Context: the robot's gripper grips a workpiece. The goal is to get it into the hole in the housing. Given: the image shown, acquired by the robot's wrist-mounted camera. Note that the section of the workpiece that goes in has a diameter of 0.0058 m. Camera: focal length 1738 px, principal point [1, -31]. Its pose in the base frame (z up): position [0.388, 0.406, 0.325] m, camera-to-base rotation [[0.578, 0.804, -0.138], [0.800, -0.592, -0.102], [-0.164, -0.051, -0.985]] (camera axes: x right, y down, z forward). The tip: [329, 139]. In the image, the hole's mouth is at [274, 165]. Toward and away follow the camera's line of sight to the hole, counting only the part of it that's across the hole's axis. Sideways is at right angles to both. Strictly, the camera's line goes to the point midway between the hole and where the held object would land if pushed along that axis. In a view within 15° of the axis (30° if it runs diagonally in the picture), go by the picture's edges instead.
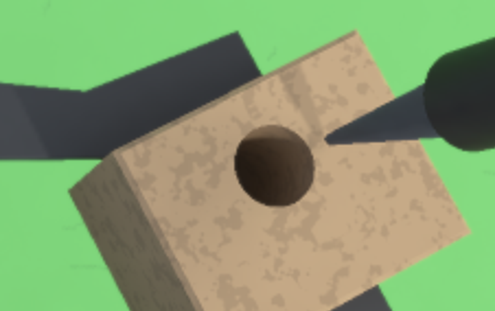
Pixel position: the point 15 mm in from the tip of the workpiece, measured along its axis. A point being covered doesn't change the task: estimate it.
[414, 115]

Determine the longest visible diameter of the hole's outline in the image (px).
84

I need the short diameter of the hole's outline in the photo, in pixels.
78

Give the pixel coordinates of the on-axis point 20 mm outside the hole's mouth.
[343, 125]

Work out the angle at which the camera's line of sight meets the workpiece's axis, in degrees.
31

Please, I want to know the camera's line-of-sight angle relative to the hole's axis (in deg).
20

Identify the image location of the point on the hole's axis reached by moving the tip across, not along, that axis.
[279, 163]

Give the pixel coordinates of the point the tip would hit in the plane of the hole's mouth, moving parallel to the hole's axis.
[325, 142]

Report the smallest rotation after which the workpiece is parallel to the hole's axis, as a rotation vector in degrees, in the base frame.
[8, -8, 3]

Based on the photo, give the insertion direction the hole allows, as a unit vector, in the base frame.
[0.01, -0.38, -0.92]

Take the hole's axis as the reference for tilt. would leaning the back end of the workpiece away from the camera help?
no

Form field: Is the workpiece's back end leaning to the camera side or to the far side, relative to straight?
The back end leans 8° to the far side.

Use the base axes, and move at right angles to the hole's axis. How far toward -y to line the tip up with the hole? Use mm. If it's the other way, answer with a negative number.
+5.3

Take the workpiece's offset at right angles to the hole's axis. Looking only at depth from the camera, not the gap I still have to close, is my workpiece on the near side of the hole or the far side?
It's on the far side.

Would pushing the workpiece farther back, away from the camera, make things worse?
Yes

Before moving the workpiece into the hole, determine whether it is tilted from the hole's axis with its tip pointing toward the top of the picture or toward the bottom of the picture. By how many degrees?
7 deg up

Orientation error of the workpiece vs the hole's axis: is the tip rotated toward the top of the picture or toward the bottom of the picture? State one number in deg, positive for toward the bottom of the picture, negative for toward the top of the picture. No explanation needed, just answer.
-7
